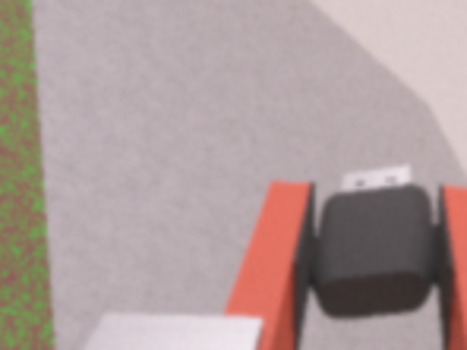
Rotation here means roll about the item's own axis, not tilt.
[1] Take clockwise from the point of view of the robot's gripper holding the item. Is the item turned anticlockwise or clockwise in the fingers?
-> anticlockwise

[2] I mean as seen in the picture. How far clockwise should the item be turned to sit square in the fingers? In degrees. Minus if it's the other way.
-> 10
